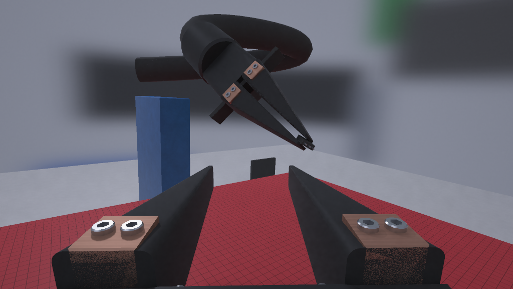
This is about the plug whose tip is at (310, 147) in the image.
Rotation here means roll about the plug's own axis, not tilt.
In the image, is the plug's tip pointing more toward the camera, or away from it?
Toward
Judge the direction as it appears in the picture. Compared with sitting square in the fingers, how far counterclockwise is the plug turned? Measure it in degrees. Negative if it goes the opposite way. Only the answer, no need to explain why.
14
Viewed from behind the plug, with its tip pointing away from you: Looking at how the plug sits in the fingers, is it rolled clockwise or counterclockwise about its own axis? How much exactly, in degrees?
14 degrees clockwise
